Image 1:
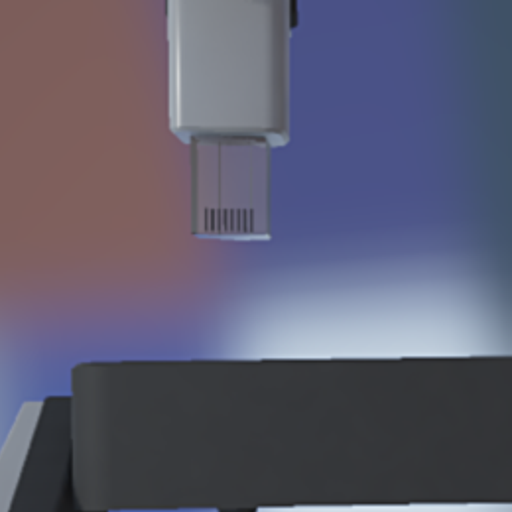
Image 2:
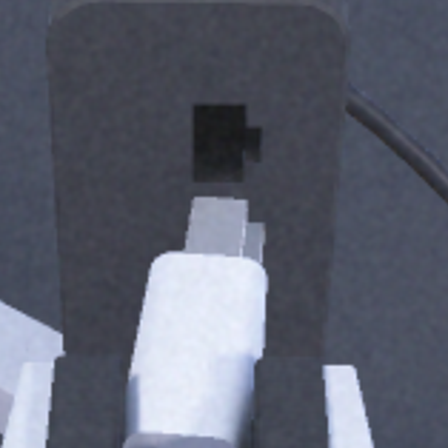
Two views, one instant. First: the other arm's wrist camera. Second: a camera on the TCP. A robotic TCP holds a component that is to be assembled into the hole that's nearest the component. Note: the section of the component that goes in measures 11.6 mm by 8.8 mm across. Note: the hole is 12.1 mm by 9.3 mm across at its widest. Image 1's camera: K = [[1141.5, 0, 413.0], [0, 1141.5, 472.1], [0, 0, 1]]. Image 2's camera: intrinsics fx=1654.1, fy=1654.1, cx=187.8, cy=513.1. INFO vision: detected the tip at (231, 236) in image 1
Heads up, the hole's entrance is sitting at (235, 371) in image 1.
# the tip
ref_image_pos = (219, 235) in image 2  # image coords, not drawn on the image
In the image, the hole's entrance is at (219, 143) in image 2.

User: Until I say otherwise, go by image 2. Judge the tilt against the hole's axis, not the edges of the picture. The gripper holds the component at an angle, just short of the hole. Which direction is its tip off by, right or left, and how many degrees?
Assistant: Right, 6 degrees
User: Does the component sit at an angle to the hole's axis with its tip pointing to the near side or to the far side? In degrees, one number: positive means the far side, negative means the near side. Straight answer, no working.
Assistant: -1
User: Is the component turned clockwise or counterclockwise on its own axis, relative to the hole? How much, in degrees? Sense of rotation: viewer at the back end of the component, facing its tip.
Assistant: 0 degrees
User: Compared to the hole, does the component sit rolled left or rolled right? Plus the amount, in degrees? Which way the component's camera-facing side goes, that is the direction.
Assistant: 0 degrees
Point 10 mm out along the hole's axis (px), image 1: (233, 307)
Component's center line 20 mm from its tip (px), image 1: (230, 105)
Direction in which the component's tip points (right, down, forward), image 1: [-0.01, 0.99, 0.12]
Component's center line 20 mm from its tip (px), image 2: (203, 337)
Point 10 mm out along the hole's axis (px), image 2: (219, 185)
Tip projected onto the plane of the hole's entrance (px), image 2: (218, 143)
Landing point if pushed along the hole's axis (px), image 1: (234, 371)
